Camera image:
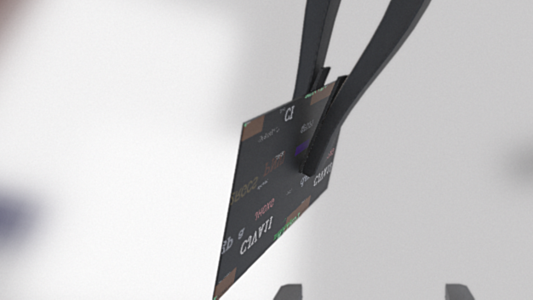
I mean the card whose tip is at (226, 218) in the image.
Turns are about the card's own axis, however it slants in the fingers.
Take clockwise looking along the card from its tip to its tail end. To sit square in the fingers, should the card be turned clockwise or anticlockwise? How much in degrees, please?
10 degrees clockwise
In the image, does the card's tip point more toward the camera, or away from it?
toward
